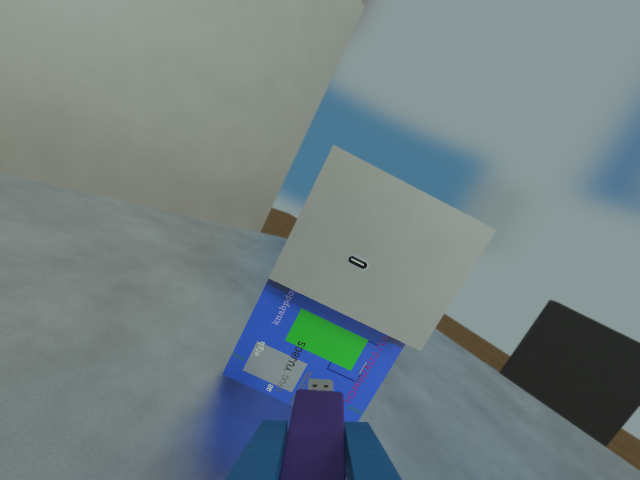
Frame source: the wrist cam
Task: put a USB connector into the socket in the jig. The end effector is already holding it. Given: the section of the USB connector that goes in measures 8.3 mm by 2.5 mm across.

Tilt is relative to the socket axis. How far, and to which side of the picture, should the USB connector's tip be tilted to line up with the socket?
3° to the left
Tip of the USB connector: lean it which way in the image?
Left
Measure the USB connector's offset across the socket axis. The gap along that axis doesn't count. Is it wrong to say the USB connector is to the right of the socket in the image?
Yes
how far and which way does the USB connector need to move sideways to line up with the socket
20.6 mm right
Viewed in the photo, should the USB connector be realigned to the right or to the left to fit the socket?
Right
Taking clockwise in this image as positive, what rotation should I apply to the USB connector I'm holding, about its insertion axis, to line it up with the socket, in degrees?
+25°
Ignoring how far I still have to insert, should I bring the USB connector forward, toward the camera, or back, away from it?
I should bring it forward.
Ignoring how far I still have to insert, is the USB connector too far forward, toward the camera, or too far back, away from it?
It's too far back.
